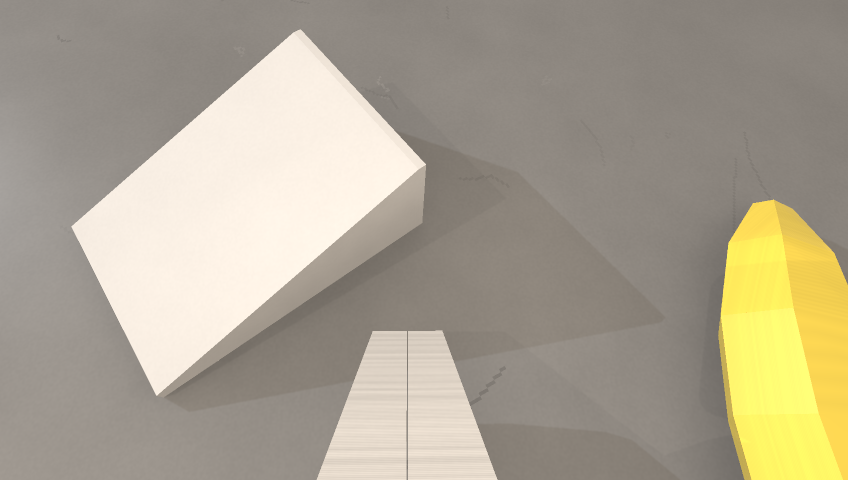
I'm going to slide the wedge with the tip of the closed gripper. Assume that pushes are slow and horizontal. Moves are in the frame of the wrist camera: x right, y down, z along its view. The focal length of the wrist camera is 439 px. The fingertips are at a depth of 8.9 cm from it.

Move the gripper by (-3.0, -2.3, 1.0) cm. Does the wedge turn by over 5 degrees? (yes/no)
yes

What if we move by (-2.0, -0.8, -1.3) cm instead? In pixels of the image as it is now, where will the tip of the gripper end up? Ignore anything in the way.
(287, 330)
